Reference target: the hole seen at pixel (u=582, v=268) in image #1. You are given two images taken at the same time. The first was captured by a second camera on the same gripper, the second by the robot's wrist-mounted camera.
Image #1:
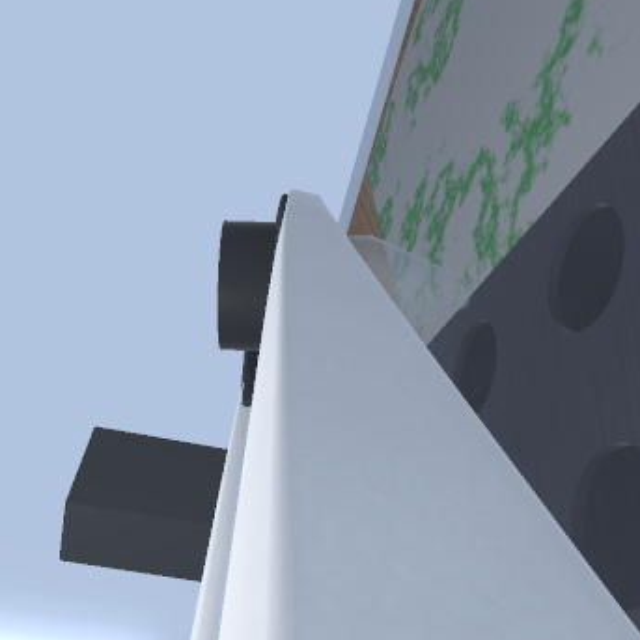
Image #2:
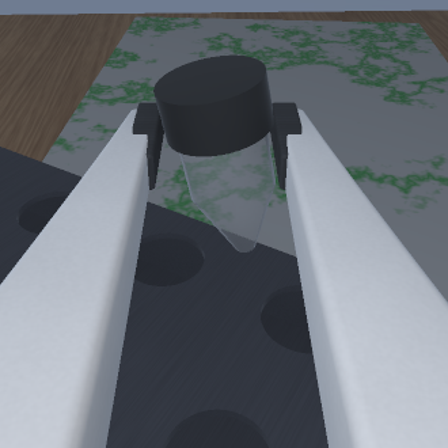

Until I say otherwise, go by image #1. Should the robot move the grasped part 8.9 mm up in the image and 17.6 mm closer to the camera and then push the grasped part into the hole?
No. Swing the grasped part's tail end 10° up in the image and 4° closer to the camera, pivoting on its tip. Then make that move, and slide it straight in.
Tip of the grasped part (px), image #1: [466, 293]
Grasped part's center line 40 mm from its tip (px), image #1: [266, 286]
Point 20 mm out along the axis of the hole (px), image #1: [474, 244]
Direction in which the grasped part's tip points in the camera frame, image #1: [1.00, 0.03, 0.02]
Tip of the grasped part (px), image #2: [245, 245]
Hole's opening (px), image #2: [305, 317]
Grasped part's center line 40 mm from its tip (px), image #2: [216, 112]
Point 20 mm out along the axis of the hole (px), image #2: [311, 256]
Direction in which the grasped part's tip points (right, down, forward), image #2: [0.19, 0.86, 0.48]
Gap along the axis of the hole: 12.6 mm
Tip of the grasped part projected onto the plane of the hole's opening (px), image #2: [244, 281]
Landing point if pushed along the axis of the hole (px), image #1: [525, 305]
